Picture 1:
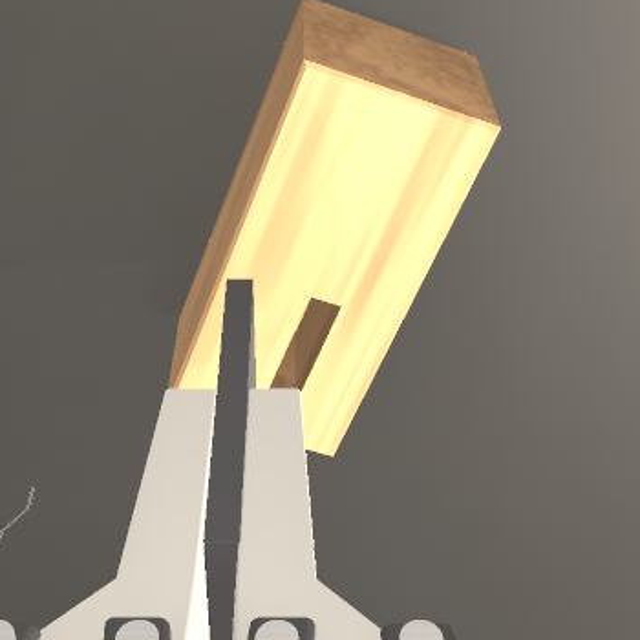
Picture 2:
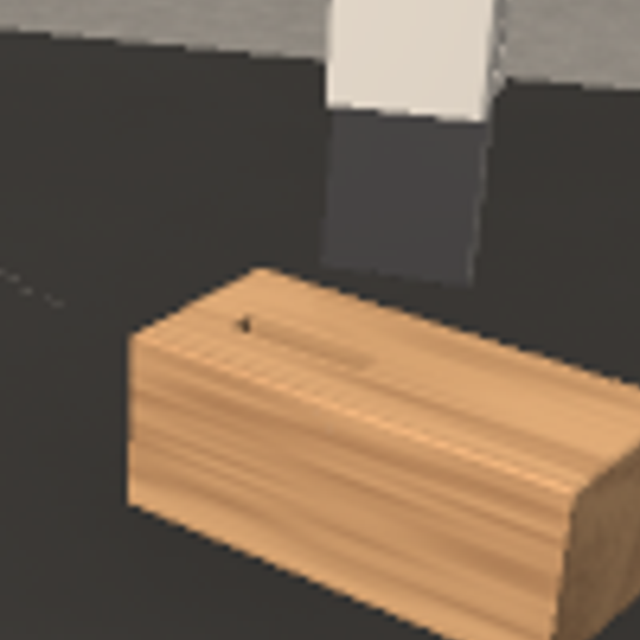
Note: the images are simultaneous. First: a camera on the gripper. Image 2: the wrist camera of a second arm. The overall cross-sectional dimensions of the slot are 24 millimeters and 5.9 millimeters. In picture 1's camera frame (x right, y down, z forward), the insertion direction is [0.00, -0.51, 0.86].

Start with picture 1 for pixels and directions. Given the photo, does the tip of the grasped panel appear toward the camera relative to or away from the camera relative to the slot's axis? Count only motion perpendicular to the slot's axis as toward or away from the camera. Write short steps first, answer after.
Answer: Picture 1: tip at (241, 333), slot at (302, 352)
Picture 2: tip at (396, 271), slot at (303, 342)
Let g be the gap along the axis, d the offset away from picture 1's camera, and s the offset to the right in picture 1
s ≈ -10.6 mm
In picture 1 it looks -3.2 mm out along the axis: 0.61 g + 0.79 d + 0.03 s = -3.2
In picture 2 it looks 11.5 mm out along the axis: 0.9 g + 0.11 d - 0.42 s = 11.5
Solving: g = 9.1 mm, d = -10.7 mm
Answer: Toward
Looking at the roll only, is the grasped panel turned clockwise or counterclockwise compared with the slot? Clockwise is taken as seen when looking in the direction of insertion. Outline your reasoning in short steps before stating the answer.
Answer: Across its tip, its midline runs from (229, 333) to (254, 333)
Matched to the slot, that would run from (229, 330) to (254, 337)
So it's rolled about 20° counterclockwise
Answer: Counterclockwise
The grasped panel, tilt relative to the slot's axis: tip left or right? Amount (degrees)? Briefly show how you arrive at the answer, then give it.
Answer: Tip at (241, 333)
50 mm back along its center line: (227, 566)
If it were straight, that would be at (223, 568)
The difference has a component of 3.7 px right
At about 7.79 px/mm, that's 3.7 / 7.79 = 0.5 mm
Its rear end leans asin(0.5 / 50) = 1° that way, so its tip points left
Answer: Left, 1°
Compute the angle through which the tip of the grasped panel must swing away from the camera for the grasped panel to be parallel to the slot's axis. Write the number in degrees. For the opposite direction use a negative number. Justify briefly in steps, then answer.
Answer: If it were straight, the grasped panel would be seen about 37° from end-on
It's seen about 36° from end-on
Its rear end leans 37 - 36 = 1° toward the camera, so its tip points away from the camera
Answer: -1
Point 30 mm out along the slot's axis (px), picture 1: (302, 471)
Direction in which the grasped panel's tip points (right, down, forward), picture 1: [-0.01, -0.50, 0.87]
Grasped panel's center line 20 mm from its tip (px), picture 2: (408, 147)
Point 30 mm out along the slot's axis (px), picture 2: (317, 155)
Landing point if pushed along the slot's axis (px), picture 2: (390, 326)
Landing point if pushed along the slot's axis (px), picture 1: (244, 301)
